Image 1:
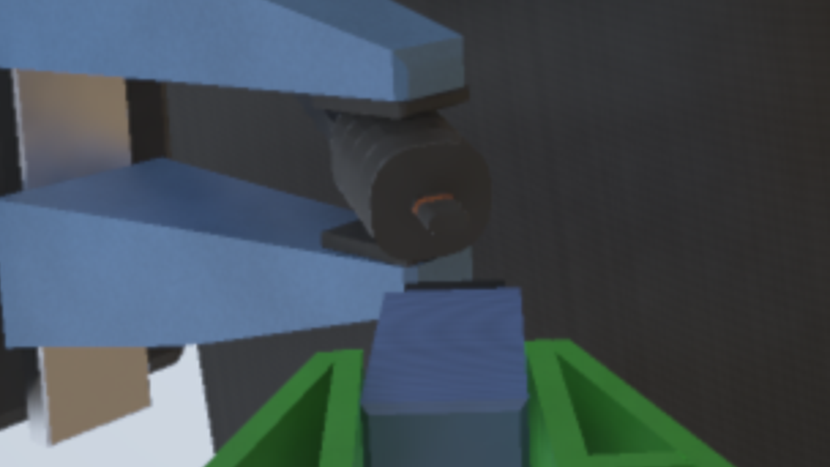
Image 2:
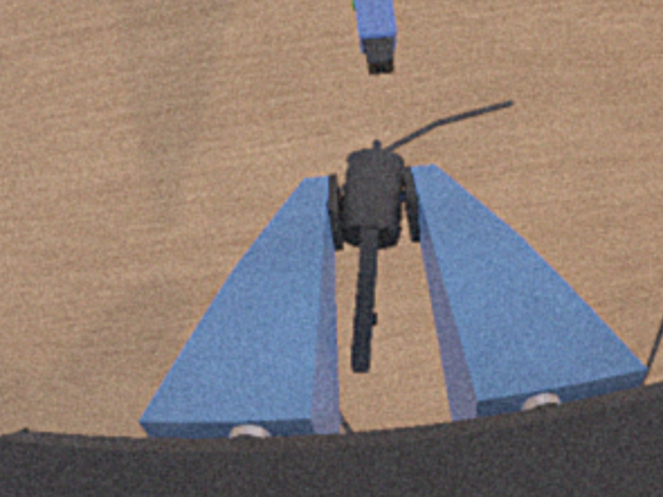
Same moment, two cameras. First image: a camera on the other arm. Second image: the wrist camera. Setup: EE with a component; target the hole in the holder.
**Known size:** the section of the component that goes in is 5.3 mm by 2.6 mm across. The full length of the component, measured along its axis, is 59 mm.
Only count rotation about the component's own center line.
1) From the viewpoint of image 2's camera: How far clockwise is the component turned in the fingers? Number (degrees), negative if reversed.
1.7
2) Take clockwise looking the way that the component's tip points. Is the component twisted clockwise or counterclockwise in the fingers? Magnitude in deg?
clockwise, 1.7°
